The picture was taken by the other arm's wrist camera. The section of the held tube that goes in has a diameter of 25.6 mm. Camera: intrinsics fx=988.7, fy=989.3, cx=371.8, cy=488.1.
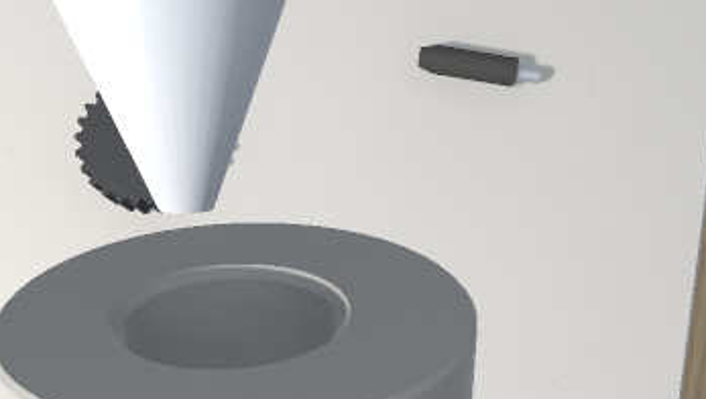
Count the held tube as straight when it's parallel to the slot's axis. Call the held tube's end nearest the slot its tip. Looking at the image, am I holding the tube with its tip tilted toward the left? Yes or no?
Yes
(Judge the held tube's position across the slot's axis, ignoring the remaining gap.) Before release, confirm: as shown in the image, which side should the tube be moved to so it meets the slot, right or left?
Right
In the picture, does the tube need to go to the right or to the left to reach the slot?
It needs to go to the right.
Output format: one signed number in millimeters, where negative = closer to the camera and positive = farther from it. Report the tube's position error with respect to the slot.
3.7
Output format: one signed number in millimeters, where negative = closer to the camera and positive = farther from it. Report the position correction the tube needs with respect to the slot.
-3.7
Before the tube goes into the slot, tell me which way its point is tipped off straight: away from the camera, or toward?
Toward
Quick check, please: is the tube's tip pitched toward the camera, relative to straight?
Yes
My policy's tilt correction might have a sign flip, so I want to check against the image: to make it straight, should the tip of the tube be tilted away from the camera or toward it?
The tip should be tilted away from the camera.
